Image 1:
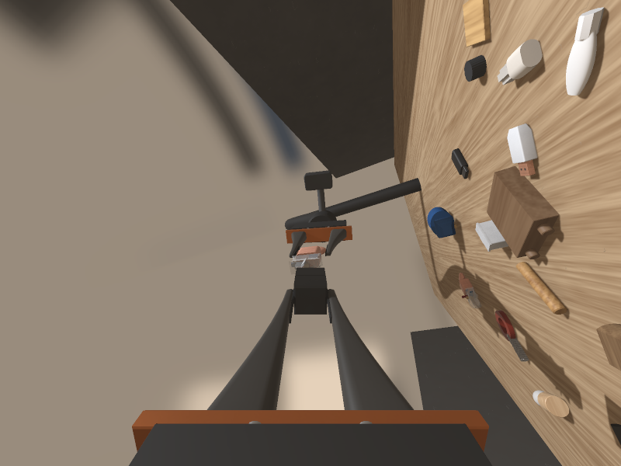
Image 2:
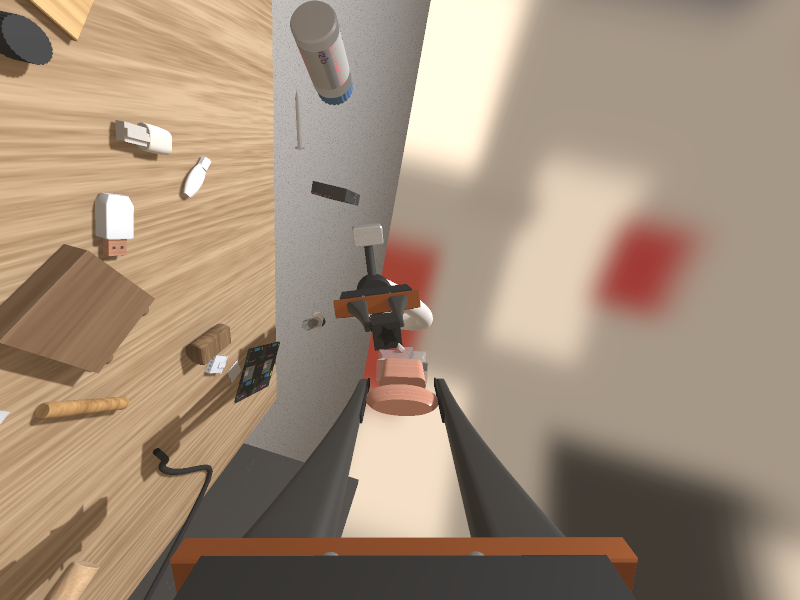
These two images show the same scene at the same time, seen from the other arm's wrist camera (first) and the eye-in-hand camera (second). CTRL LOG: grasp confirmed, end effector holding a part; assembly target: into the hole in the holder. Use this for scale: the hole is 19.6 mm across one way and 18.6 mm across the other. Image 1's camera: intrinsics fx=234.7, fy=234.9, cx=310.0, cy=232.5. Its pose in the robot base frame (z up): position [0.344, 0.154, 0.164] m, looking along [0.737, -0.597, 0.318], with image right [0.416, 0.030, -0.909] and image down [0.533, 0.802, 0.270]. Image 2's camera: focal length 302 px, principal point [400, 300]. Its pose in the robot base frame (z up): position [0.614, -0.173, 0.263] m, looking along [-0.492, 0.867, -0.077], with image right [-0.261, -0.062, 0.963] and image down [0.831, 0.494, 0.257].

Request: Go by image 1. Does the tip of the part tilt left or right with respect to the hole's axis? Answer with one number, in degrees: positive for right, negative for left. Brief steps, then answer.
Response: Tip at [302, 272]
50 mm back along its center line: [309, 256]
If it were straight, that would be at [303, 256]
The difference has a component of 5.7 px right
At about 0.83 px/mm, that's 5.7 / 0.83 = 6.9 mm
Its back end leans asin(6.9 / 50) = 8° that way, so its tip points left
=> -8

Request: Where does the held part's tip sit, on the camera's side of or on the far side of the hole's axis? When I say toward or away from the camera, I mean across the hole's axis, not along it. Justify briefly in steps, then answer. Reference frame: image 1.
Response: Image 1: tip at [302, 272], hole at [310, 279]
Image 2: tip at [401, 352], hole at [387, 336]
Let g be the gap along the axis, d the offset away from image 1's camera, and s the offset to the right in image 1
s ≈ -7.8 mm
In image 1 it looks 7.4 mm out along the axis: 0.41 g - 0.91 d - 0.04 s = 7.4
In image 2 it looks 14.8 mm out along the axis: 0.32 g + 0.94 d - 0.11 s = 14.8
Solving: g = 28.6 mm, d = 5.1 mm
=> far side

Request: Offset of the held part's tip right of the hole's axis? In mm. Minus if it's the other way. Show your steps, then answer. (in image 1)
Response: Tip at [302, 272], hole at [310, 279]
Gap along the axis ≈ 28.7 mm
Pushed straight in, it lands at [301, 284]
Its miss has a component of 8.9 px left
Scale that way ≈ 1.15 px/mm
Offset = 8.9 / 1.15 = 7.7 mm
=> -7.7

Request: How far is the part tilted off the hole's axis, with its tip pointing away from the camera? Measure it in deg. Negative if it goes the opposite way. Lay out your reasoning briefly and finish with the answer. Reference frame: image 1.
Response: Tip at [302, 272]
50 mm back along its center line: [309, 256]
If it were straight, that would be at [303, 256]
The difference has a component of 0.3 px towards the camera
At about 0.79 px/mm, that's 0.3 / 0.79 = 0.4 mm
Its back end leans asin(0.4 / 50) = 0° that way
=> 0

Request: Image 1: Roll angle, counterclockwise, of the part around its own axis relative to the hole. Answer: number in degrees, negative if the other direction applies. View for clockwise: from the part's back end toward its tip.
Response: -9

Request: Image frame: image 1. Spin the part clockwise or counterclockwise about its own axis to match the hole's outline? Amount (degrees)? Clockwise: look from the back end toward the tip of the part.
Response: counterclockwise, 9°
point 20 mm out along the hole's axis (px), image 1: [310, 271]
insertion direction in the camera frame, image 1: [0.00, 0.22, -0.98]
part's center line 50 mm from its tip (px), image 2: [402, 383]
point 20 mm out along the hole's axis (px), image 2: [389, 343]
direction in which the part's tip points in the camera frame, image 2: [0.00, -0.20, 0.98]
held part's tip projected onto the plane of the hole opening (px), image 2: [397, 340]

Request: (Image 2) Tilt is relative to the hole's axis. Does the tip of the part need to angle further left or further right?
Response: Further left

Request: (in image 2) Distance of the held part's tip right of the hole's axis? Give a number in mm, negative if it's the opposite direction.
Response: 6.9

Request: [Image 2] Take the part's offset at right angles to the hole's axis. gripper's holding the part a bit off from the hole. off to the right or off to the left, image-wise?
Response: to the right
